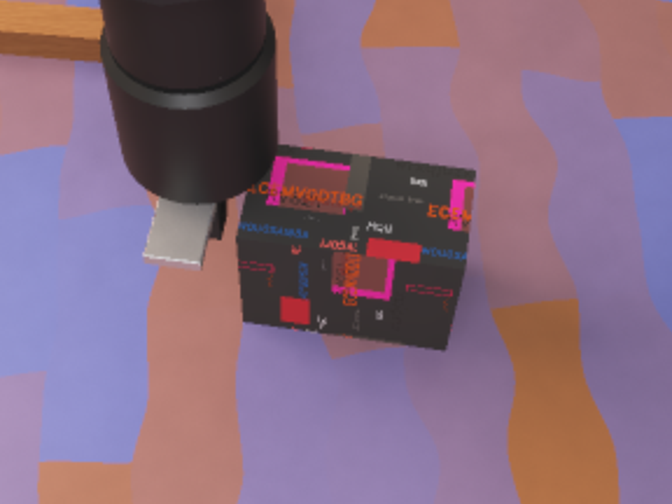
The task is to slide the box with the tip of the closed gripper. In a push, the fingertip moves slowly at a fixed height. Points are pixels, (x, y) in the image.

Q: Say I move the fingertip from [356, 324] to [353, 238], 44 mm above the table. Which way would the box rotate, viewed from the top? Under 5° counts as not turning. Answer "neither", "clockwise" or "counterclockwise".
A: neither
